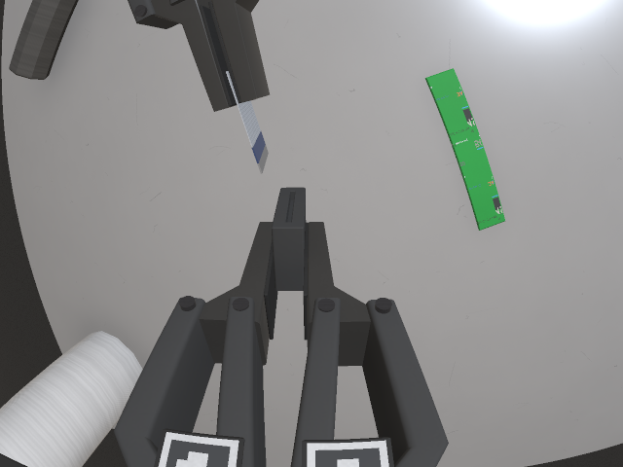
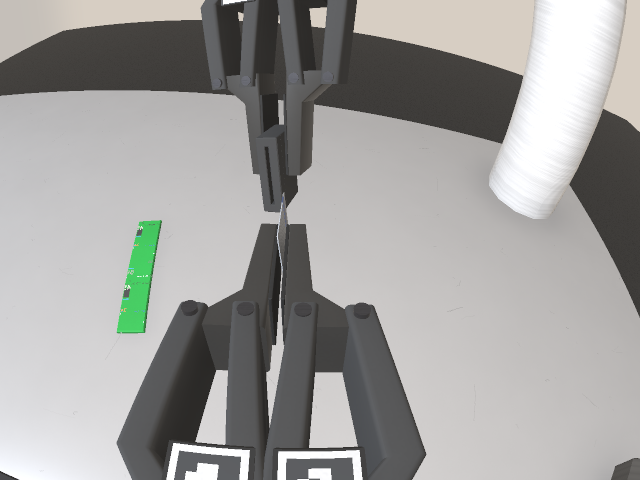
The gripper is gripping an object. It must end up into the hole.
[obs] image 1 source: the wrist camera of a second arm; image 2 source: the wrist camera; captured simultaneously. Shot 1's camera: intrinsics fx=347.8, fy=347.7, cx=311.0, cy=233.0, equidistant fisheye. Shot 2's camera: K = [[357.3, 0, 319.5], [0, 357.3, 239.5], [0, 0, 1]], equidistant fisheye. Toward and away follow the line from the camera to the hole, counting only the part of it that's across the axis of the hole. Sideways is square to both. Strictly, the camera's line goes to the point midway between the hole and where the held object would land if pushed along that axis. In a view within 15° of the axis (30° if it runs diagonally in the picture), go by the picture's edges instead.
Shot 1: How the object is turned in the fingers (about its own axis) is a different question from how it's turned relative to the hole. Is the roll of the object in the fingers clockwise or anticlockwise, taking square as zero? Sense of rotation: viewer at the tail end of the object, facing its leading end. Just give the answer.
anticlockwise
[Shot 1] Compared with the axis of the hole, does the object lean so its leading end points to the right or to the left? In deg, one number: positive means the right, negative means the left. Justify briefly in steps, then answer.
Leading end at (265, 162)
20 mm back along its center line: (248, 113)
If it were straight, that would be at (262, 111)
The difference has a component of 14.7 px to the left
At about 2.71 px/mm, that's 14.7 / 2.71 = 5.4 mm
Its tail end leans asin(5.4 / 20) = 16° that way, so its leading end points to the right
Final answer: 16
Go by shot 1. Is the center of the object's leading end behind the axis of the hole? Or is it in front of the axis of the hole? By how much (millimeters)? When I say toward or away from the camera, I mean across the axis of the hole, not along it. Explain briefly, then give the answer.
Shot 1: leading end at (265, 162), hole at (290, 204)
Shot 2: leading end at (287, 221), hole at (269, 176)
Let g be the gap along the axis, d the offset away from shot 1's camera, and s the offset to the right in shot 1
s ≈ -8.8 mm
In shot 1 it looks 16.5 mm out along the axis: 0.92 g + 0.38 d + 0.01 s = 16.5
In shot 2 it looks 18.8 mm across the axis (right is positive): 0.78 d - 0.62 s = 18.8
Solving: g = 11.0 mm, d = 17.1 mm
Final answer: behind, 17.1 mm
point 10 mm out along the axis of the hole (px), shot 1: (289, 177)
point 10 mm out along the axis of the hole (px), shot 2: (261, 185)
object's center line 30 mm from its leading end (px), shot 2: (283, 258)
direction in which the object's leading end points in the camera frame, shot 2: [-0.04, -0.50, 0.87]
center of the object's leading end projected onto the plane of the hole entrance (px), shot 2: (294, 209)
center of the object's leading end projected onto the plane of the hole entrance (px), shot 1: (266, 189)
